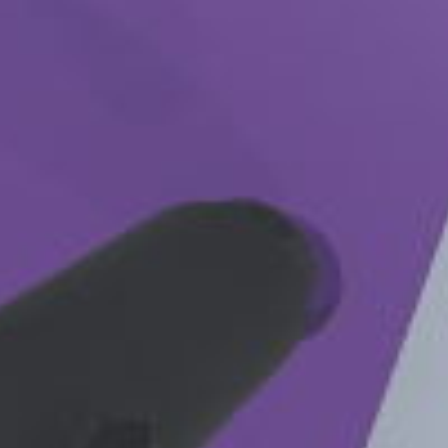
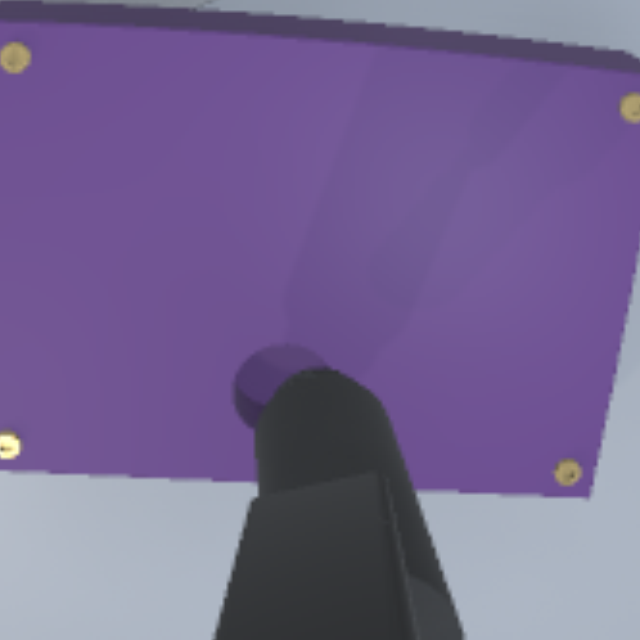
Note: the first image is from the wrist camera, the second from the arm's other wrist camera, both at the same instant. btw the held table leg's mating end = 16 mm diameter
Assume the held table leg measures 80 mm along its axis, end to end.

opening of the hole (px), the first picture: [271, 278]
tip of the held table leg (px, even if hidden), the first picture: [249, 265]
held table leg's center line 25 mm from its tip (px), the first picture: [170, 328]
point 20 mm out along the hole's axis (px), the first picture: [237, 326]
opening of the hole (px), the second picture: [283, 391]
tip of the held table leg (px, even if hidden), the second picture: [317, 413]
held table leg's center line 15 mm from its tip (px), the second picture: [324, 445]
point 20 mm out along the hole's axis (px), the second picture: [293, 445]
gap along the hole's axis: 12 mm
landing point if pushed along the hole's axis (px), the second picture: [311, 384]
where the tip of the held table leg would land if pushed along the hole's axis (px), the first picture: [268, 240]

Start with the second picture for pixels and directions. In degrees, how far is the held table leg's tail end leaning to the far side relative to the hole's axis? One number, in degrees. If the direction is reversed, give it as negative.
-7

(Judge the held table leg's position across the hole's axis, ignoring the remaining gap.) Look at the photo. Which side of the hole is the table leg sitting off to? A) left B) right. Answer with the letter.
B

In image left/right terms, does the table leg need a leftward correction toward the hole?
Yes
